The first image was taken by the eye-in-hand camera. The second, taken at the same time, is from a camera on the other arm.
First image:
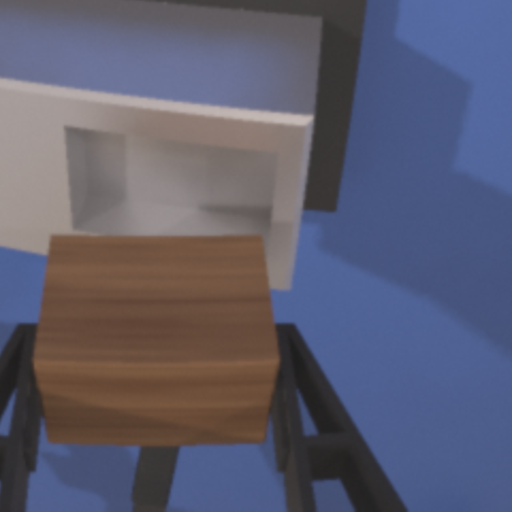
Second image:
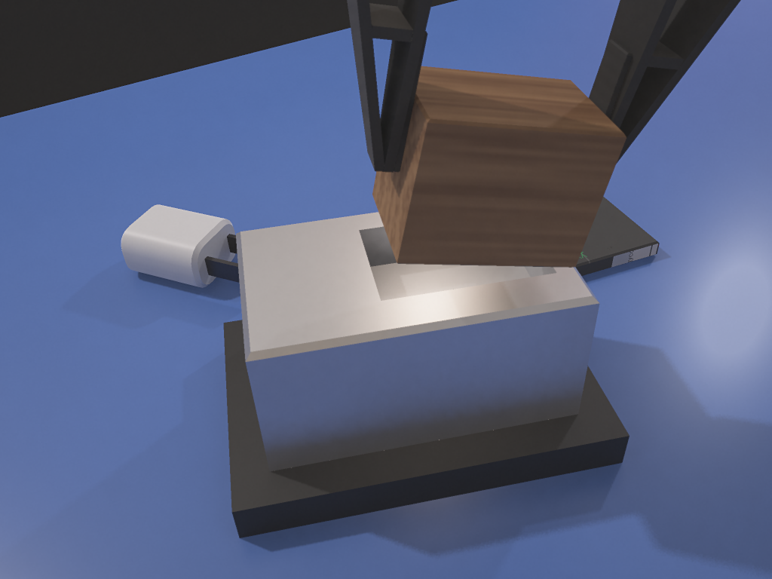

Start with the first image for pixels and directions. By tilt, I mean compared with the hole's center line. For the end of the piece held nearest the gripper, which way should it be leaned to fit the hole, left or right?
left

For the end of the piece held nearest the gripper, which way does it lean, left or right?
right

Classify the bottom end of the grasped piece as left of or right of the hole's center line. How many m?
Right, 0.0024 m

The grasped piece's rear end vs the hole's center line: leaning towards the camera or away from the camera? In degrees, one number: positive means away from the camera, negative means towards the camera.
-2.4

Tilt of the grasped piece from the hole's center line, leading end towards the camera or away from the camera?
Away

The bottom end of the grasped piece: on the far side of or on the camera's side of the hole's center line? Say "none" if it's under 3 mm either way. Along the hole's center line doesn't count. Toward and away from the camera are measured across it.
Far side

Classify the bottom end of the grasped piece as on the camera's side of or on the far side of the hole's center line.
Far side
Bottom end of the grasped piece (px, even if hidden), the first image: (156, 280)
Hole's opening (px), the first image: (168, 195)
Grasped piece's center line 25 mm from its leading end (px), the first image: (156, 390)
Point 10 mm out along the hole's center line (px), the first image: (157, 231)
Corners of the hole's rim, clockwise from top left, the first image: (64, 125), (278, 152), (267, 257), (72, 229)
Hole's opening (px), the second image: (453, 250)
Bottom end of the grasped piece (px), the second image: (470, 231)
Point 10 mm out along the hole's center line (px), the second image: (454, 213)
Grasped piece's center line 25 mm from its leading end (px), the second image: (502, 117)
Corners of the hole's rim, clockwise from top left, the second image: (358, 230), (515, 207), (556, 272), (380, 300)
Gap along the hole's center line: 0.0122 m
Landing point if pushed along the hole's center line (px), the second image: (468, 278)
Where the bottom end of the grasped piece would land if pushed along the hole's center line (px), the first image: (169, 235)

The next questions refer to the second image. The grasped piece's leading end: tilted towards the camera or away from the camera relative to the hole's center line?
Towards

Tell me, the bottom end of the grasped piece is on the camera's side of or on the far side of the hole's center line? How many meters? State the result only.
Camera's side, 0.0101 m

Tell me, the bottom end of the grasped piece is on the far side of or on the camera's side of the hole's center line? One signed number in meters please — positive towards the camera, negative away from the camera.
+0.0101

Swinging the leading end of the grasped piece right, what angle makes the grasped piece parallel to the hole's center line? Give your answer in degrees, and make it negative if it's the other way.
+11.4

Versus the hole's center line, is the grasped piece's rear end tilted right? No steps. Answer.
Yes
